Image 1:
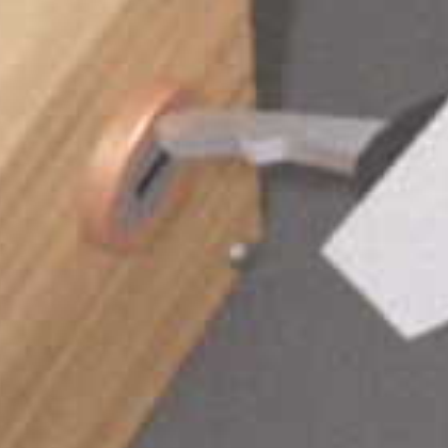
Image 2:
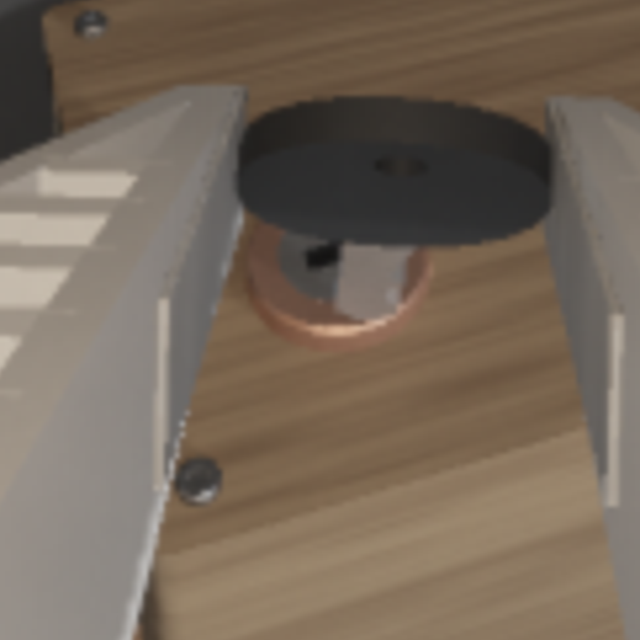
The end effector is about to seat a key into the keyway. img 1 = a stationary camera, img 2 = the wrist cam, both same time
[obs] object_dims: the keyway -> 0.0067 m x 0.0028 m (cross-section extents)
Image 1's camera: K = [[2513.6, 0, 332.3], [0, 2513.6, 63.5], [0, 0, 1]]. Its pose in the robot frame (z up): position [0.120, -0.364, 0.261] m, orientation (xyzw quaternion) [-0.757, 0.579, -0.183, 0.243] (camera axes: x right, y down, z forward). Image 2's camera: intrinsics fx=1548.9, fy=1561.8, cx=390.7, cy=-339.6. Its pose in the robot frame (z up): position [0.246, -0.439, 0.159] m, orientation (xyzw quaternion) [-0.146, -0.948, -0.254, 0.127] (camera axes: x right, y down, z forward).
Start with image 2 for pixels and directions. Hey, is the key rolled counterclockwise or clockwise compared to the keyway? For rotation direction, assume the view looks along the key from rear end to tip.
Clockwise

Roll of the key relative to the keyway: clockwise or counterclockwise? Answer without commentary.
Clockwise

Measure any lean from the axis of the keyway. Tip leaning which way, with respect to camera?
Away from the camera.

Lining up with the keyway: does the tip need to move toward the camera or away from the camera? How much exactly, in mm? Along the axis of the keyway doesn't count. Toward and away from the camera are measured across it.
Away, 8.3 mm

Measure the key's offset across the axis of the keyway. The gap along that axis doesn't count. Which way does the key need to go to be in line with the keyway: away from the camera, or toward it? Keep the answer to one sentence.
It needs to go away from the camera.

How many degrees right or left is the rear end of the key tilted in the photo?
3° right.

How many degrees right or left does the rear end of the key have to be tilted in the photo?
3° left.
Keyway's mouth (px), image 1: [154, 170]
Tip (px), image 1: [163, 130]
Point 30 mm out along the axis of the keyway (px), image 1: [423, 296]
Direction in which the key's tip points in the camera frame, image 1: [-0.83, -0.05, 0.56]
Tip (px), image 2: [366, 307]
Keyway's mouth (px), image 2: [337, 252]
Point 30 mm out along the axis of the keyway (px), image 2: [335, 18]
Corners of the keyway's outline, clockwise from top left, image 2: [302, 249], [365, 233], [373, 254], [309, 271]
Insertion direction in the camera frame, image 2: [-0.01, 0.88, 0.47]
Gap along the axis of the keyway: 1.9 mm
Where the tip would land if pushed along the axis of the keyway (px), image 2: [366, 321]
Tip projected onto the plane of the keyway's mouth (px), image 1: [147, 123]
